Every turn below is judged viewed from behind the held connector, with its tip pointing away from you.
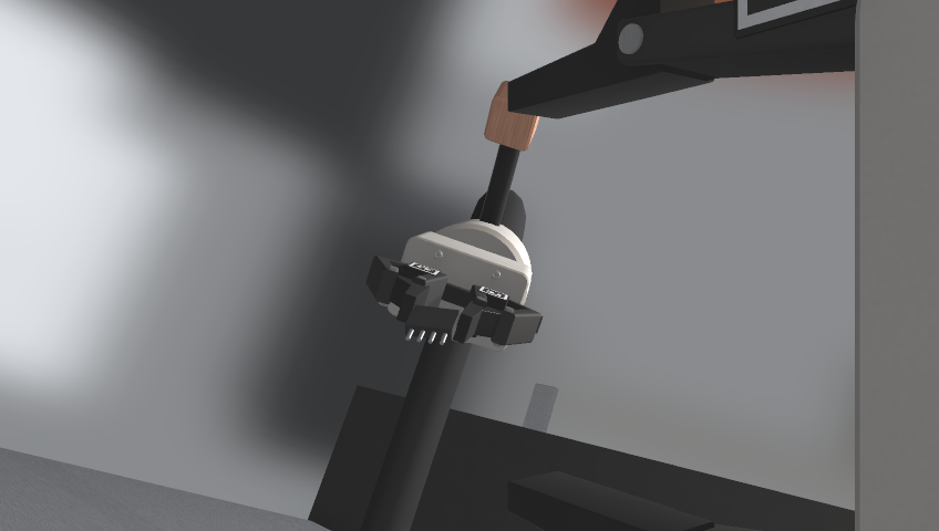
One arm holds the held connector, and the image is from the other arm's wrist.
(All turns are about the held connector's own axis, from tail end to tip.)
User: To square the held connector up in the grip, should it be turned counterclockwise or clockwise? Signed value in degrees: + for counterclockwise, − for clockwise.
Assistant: 13
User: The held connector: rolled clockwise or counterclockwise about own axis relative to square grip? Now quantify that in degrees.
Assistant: 13° clockwise
